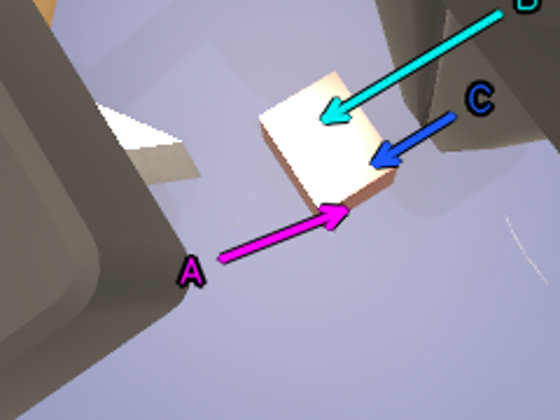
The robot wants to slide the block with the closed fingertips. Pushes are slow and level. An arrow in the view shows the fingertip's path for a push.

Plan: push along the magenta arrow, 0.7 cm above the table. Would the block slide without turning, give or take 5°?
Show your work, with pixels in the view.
The push goes from [222, 258] to [343, 210].
In the view, it goes mostly right.
The center of mass is at [328, 151].
The push's line passes below the center of mass.
Pushing right, below the center of mass, turns it counterclockwise.
Answer: No.
